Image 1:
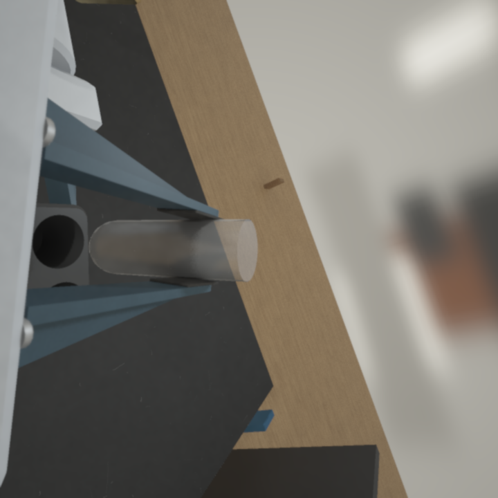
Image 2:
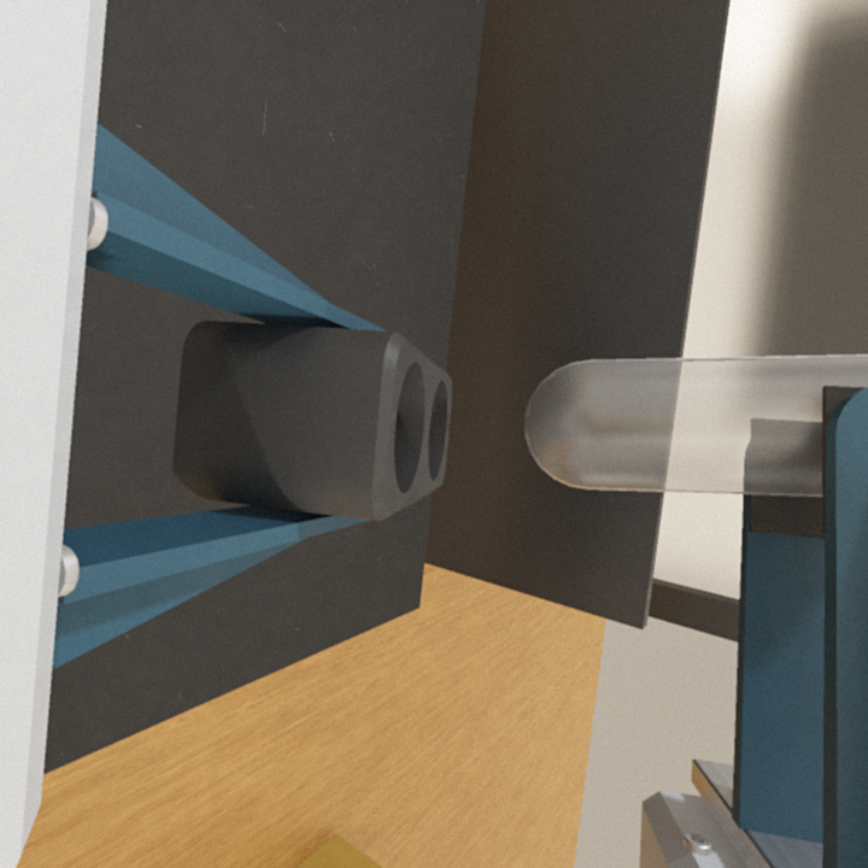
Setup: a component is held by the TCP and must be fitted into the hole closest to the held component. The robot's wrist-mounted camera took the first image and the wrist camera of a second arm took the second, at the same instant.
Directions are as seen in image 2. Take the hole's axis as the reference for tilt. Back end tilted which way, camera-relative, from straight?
Toward the camera.
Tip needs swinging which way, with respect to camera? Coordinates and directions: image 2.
Toward the camera.
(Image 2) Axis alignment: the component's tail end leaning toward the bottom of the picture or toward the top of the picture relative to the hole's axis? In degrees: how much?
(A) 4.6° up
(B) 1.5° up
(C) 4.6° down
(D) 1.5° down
A
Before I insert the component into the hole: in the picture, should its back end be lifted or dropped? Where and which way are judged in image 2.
Dropped
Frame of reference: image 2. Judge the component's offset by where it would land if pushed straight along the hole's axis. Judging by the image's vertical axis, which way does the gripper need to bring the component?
Down
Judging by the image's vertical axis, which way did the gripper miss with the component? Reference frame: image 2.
Up
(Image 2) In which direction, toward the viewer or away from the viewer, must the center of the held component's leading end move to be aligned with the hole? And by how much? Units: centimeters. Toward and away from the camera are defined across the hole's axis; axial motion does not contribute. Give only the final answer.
Toward, 0.08 cm
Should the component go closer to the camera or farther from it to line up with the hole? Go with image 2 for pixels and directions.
Closer
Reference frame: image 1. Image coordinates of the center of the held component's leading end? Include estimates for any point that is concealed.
(98, 246)
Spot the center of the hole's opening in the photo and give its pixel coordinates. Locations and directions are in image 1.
(60, 241)
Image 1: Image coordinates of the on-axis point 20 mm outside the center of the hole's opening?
(88, 245)
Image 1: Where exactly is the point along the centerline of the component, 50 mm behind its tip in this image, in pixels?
(187, 249)
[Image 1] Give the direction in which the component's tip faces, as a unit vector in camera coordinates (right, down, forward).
[-0.95, -0.02, 0.32]
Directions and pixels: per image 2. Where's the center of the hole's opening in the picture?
(411, 427)
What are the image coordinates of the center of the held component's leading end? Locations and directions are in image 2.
(525, 424)
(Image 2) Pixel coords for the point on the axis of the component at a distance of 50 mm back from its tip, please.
(799, 426)
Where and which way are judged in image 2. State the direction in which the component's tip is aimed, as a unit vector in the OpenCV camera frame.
[-0.97, -0.01, 0.22]
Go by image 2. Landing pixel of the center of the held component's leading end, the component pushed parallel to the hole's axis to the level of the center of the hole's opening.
(413, 414)
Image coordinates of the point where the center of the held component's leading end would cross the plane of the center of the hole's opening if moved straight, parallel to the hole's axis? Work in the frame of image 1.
(65, 242)
